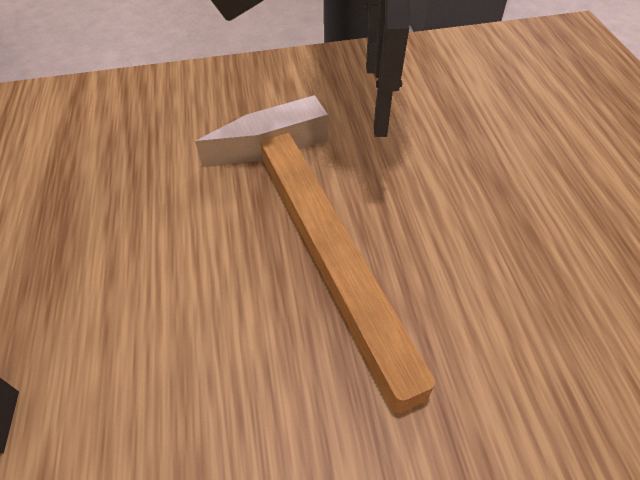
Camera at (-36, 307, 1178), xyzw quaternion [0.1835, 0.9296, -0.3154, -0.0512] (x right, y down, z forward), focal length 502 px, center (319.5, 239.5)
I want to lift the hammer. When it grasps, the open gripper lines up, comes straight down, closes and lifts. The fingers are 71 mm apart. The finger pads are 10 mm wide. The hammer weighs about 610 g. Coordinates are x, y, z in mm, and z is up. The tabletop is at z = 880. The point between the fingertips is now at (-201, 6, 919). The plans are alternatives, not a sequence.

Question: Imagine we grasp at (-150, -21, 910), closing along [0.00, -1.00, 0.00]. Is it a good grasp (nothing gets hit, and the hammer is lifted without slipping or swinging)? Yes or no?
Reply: No

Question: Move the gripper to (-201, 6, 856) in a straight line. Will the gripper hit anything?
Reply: Yes.

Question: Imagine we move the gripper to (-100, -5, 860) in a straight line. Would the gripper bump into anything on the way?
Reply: Yes
